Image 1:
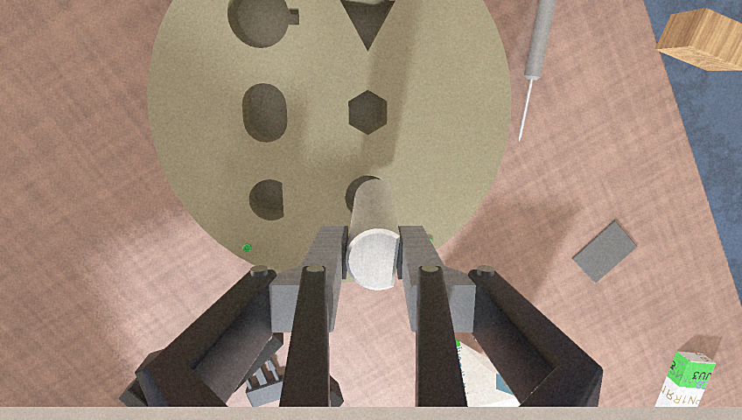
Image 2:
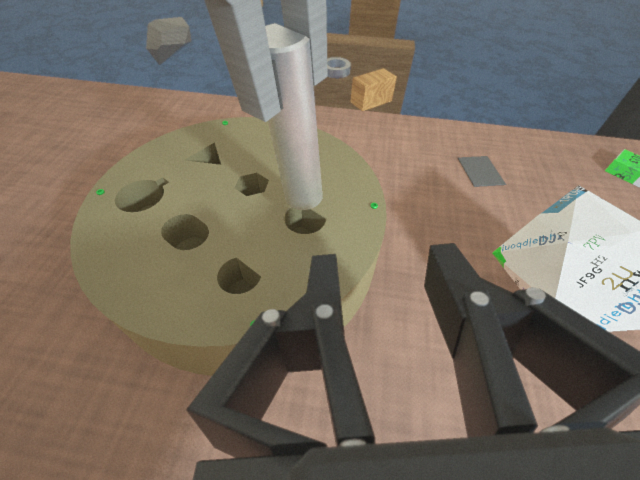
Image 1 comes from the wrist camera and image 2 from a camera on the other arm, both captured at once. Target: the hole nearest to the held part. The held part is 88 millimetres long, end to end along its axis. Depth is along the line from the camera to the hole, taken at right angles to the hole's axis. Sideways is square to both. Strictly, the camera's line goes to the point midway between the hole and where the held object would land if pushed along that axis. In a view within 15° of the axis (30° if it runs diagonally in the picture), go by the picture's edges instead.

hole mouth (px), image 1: [367, 197]
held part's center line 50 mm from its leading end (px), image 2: [293, 124]
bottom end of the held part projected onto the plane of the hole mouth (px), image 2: [304, 212]
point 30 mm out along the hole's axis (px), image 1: [373, 213]

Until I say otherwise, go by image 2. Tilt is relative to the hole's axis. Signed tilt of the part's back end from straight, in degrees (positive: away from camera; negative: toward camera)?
-3°
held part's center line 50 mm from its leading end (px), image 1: [376, 227]

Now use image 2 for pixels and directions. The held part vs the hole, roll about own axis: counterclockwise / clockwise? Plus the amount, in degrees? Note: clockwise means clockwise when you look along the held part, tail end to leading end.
clockwise, 6 deg

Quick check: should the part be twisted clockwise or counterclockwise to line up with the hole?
counterclockwise
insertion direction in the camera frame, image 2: [-0.02, 0.62, 0.78]
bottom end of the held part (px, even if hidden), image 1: [375, 199]

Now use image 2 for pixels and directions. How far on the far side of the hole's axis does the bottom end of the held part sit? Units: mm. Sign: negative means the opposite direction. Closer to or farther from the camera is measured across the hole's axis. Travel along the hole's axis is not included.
3.9

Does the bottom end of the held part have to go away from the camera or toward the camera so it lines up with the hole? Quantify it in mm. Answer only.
toward, 3.9 mm
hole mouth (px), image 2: [305, 217]

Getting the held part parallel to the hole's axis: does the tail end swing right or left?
right

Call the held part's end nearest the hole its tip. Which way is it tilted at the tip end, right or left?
right
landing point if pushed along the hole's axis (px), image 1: [372, 192]
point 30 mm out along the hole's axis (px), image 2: [304, 180]
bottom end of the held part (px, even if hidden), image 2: [304, 196]

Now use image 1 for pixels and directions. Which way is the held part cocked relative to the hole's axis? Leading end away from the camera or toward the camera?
away
